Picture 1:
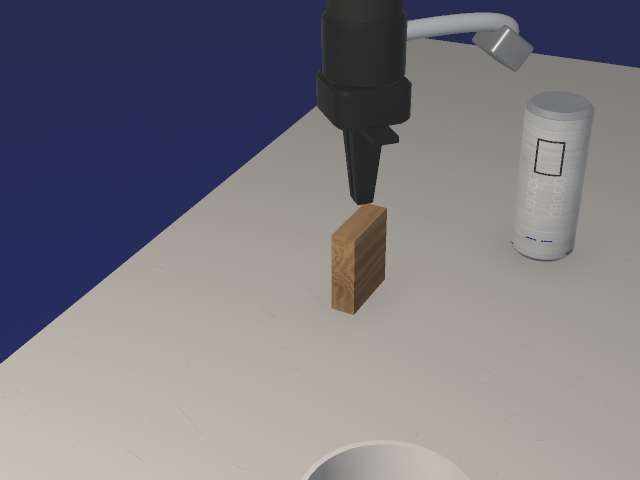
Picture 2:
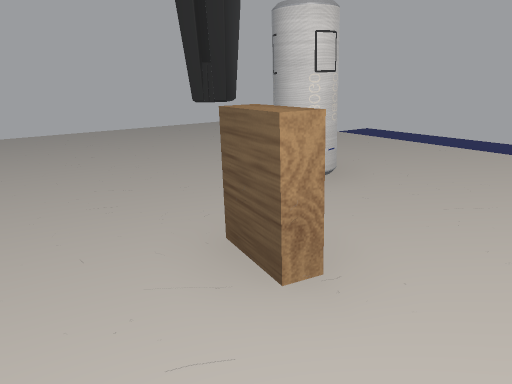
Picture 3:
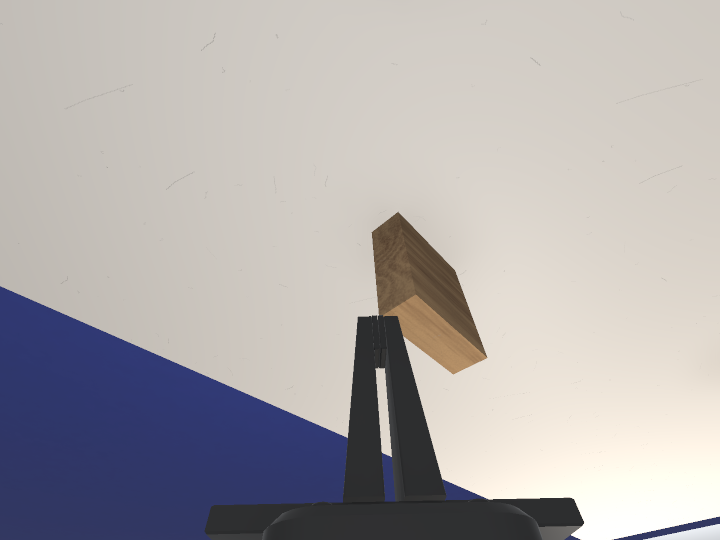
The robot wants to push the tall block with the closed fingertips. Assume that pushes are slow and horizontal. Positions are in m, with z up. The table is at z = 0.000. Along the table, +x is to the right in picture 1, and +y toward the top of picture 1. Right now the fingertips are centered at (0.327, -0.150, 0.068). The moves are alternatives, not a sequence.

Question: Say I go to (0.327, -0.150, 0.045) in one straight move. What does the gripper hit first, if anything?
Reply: The tall block

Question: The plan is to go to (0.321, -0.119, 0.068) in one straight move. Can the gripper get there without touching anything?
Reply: Yes.

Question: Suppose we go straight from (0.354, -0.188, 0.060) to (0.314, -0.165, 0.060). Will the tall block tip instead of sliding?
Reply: Yes.

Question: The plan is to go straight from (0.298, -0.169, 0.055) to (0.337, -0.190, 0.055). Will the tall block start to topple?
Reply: Yes

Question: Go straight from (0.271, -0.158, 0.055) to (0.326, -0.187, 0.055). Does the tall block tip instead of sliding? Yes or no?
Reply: Yes

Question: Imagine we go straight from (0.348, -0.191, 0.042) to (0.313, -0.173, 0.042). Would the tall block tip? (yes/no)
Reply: yes
